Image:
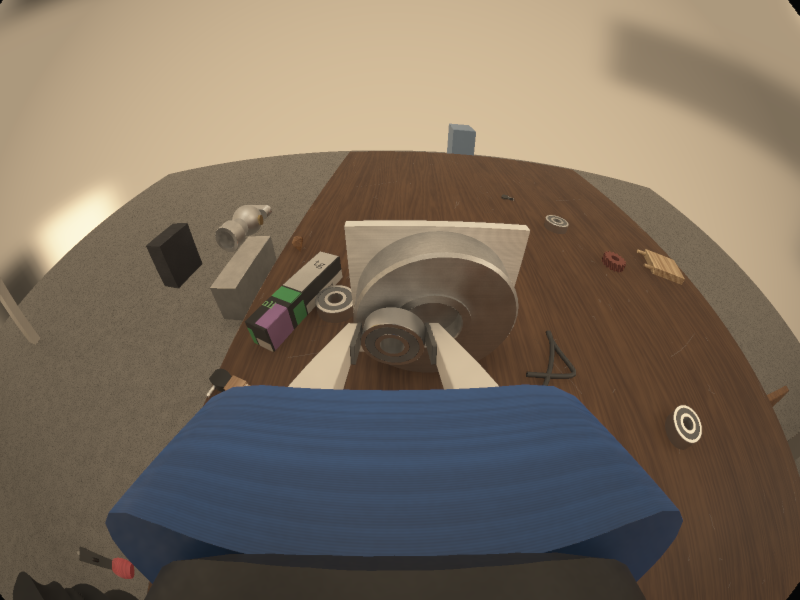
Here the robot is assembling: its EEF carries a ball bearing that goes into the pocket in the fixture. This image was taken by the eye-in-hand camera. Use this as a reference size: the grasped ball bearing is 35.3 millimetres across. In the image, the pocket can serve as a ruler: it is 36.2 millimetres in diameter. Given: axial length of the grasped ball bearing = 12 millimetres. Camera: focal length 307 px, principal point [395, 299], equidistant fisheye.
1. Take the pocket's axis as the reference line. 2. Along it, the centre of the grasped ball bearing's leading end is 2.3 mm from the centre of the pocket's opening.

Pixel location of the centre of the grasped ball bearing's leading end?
[394, 329]

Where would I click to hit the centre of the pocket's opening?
[431, 326]

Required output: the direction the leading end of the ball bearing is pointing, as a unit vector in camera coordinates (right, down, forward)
[0.11, -0.66, 0.74]

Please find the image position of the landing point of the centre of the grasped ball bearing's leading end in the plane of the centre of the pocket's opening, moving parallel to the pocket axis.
[394, 327]

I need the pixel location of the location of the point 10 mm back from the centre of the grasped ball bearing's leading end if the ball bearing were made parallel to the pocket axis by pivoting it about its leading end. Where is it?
[394, 343]

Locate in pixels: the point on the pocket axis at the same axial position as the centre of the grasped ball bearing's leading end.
[431, 329]

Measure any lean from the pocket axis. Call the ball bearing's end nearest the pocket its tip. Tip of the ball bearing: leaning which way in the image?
Right

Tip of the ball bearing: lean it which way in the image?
Left

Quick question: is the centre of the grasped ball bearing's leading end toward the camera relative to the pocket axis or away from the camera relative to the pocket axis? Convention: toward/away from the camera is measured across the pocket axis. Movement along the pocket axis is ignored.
Toward

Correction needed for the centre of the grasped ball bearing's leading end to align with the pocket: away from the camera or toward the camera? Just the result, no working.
Away

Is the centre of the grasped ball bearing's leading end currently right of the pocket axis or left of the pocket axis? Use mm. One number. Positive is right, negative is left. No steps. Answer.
-21.0

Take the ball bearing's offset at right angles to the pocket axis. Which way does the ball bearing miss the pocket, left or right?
left

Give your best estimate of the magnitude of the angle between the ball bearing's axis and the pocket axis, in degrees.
7 degrees

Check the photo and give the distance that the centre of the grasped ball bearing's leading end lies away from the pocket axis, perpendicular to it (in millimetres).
21.1 mm
